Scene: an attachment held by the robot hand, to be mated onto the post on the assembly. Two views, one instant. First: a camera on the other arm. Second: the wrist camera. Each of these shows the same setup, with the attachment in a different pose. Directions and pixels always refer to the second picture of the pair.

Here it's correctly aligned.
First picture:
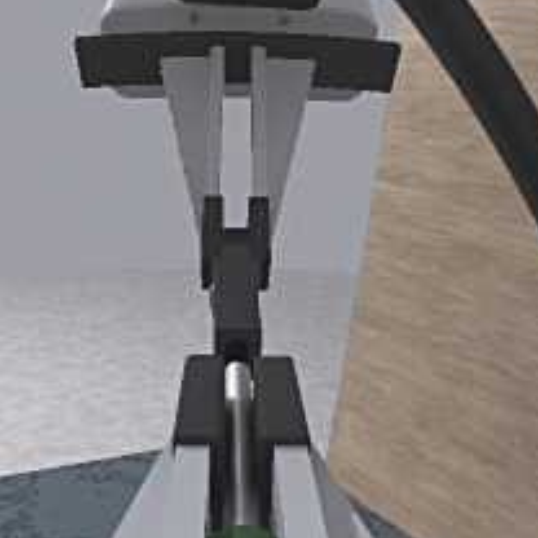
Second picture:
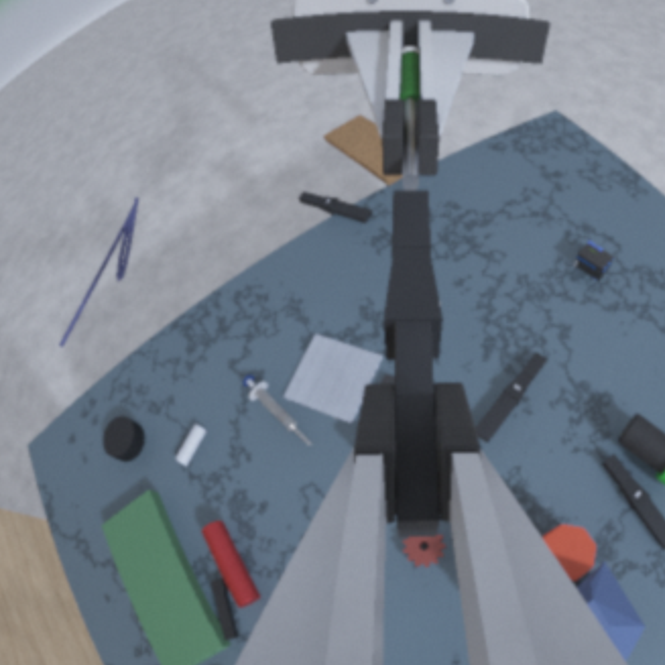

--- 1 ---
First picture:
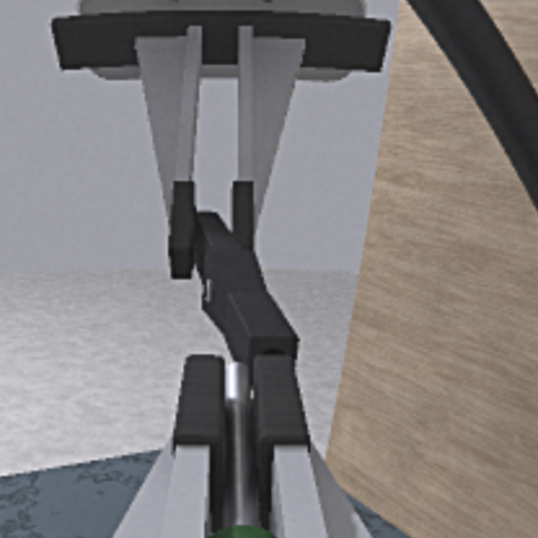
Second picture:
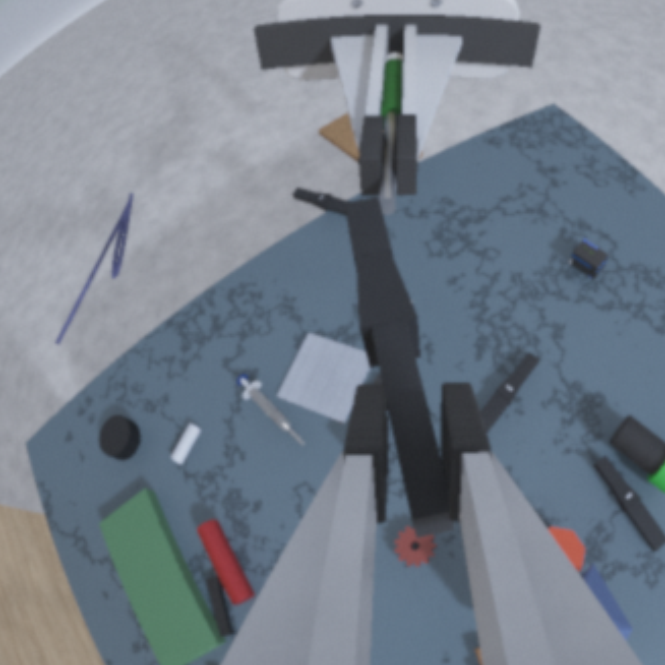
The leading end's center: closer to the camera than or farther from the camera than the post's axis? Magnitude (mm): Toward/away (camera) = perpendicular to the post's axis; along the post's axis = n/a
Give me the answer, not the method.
Closer, 0.3 mm
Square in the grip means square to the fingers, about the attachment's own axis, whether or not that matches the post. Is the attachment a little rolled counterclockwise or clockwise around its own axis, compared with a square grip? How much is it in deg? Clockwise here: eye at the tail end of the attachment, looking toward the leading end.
Counterclockwise, 4 degrees
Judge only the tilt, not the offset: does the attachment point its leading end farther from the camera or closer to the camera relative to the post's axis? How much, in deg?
Farther, 5 degrees
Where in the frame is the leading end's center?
[363, 214]
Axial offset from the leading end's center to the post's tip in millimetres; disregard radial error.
4.1 mm

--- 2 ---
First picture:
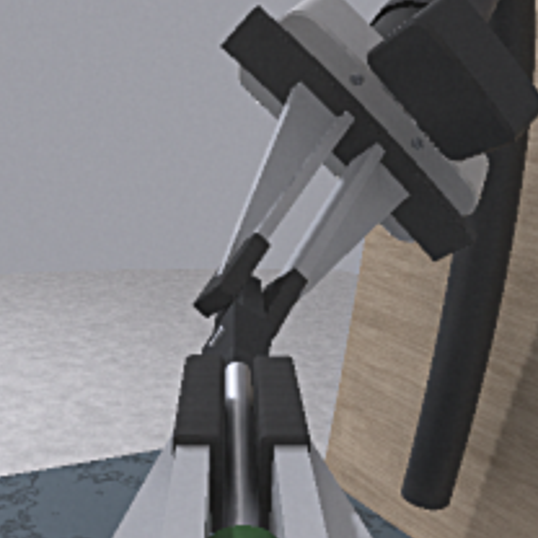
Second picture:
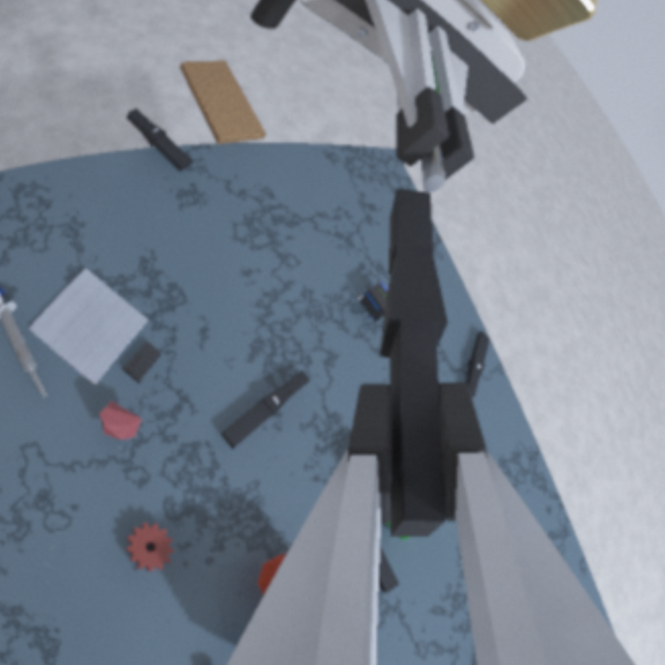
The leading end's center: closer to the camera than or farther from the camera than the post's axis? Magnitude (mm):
Farther, 6.3 mm
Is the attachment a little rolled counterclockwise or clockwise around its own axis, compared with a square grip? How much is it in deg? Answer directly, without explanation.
Clockwise, 11 degrees
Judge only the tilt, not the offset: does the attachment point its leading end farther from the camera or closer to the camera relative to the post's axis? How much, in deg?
0 degrees
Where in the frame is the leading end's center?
[410, 204]
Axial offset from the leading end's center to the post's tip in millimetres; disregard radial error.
0.3 mm

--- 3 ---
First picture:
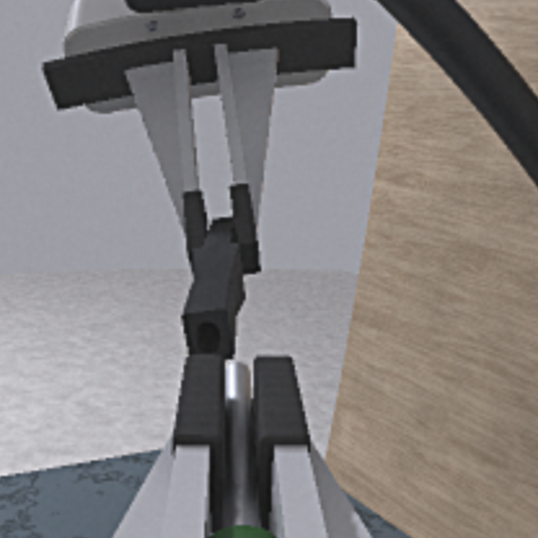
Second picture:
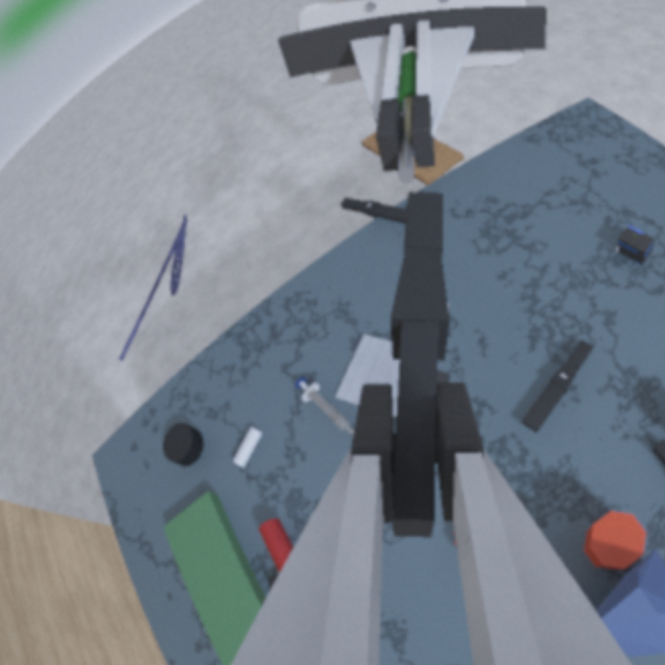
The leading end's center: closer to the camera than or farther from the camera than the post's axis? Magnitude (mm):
Closer, 1.7 mm
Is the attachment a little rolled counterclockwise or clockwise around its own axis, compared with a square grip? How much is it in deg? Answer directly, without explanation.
0 degrees
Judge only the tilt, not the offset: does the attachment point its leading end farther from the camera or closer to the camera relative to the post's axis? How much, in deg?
Farther, 1 degree
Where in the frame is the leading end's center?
[425, 207]
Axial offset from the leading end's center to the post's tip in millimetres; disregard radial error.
17.1 mm

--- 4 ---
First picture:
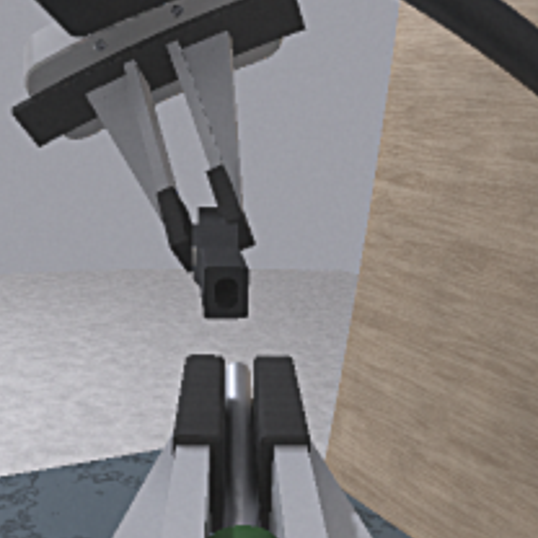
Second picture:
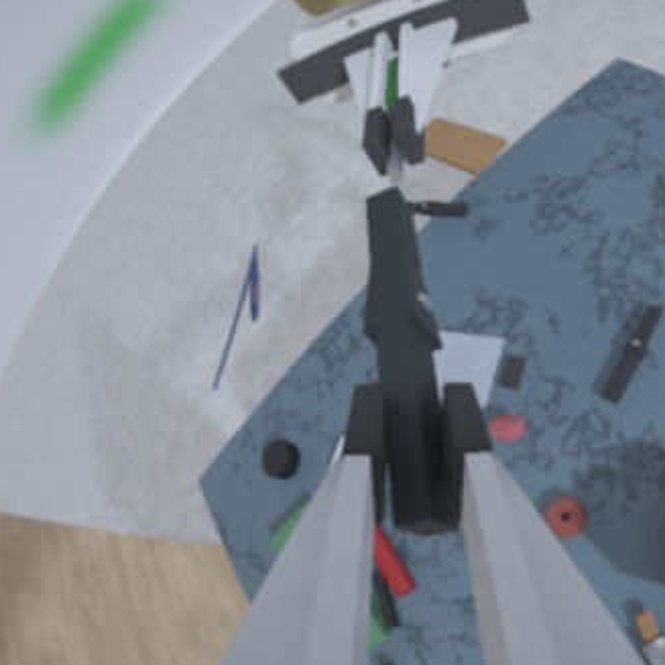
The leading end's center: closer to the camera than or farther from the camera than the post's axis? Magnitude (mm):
Closer, 8.2 mm
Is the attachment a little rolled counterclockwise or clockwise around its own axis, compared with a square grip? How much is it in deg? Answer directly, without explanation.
Counterclockwise, 25 degrees
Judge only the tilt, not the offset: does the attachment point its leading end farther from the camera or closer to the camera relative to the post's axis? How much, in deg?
0 degrees
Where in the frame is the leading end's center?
[389, 204]
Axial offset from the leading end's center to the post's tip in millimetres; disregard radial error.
23.8 mm
